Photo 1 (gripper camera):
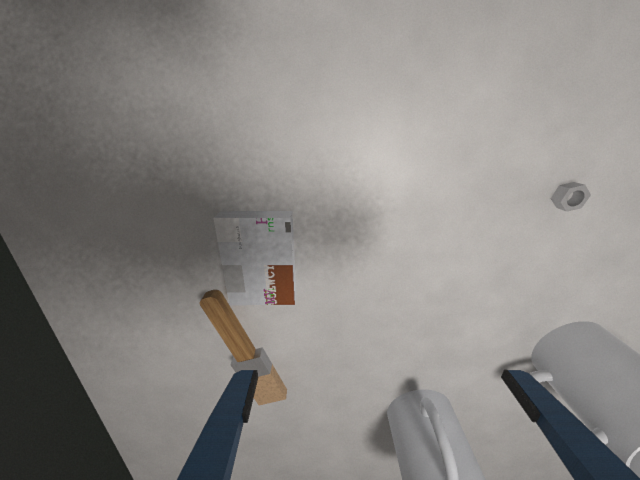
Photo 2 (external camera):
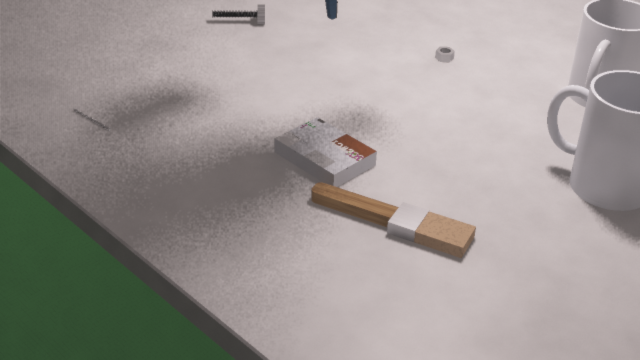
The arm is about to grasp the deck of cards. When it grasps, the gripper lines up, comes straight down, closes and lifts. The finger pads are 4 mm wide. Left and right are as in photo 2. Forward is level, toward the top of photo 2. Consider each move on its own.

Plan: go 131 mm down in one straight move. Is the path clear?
No.

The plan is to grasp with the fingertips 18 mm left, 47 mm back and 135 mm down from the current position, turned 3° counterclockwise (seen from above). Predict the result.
A finger hits the deck of cards on the way in.

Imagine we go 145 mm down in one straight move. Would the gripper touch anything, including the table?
Yes

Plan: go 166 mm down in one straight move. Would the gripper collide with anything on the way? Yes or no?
Yes

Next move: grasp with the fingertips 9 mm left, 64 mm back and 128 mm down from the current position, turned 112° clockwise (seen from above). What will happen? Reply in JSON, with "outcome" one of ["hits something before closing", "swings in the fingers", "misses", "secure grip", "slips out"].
{"outcome": "slips out"}

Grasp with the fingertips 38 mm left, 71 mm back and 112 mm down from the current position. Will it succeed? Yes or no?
No

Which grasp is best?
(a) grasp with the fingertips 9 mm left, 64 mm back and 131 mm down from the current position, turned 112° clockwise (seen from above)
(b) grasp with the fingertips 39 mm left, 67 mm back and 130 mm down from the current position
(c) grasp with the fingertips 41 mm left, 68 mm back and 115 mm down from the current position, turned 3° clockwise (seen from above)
(b)

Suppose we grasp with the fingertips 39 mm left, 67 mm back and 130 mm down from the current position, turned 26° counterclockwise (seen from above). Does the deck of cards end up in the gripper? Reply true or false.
true

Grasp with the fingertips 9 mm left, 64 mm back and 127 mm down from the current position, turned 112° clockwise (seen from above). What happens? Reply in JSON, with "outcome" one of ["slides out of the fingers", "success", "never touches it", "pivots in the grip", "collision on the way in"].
{"outcome": "slides out of the fingers"}

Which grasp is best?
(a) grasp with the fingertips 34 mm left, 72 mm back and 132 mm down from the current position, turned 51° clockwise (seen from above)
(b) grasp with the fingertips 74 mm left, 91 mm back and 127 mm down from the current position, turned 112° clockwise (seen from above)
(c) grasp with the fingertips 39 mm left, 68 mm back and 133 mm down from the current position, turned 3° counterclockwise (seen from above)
(c)

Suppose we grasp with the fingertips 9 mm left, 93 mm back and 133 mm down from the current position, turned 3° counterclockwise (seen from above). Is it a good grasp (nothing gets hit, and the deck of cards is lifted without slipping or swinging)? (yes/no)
no
